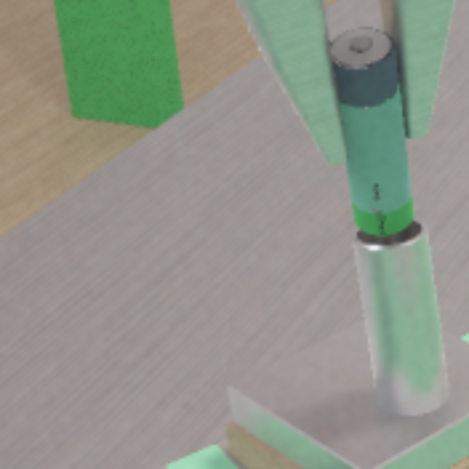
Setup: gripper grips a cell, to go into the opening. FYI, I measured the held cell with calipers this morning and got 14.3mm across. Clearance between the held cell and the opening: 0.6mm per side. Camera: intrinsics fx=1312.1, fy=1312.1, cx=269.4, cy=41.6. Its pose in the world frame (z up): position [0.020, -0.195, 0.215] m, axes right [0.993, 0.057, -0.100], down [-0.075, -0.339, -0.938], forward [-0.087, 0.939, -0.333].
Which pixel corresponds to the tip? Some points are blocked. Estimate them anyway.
(384, 215)
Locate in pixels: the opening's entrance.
(389, 231)
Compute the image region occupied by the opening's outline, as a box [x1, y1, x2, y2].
[357, 217, 421, 245]
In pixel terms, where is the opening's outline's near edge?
(391, 244)
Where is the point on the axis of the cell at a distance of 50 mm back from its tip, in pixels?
(360, 46)
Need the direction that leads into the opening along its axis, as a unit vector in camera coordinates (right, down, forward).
[0.16, 0.95, 0.26]
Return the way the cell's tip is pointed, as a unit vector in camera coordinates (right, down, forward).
[0.15, 0.80, 0.58]
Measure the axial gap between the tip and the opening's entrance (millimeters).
3.7 mm
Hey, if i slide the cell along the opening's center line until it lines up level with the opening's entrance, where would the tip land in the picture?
(386, 229)
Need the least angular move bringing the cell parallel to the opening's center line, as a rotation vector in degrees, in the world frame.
[-21, -1, -1]
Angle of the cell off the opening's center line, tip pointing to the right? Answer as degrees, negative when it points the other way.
0
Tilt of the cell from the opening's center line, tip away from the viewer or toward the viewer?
away
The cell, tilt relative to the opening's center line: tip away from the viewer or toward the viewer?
away
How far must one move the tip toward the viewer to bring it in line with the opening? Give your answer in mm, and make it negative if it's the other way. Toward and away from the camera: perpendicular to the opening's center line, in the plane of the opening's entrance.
+1.4
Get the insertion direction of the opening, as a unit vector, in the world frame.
[0.06, -0.08, -1.00]
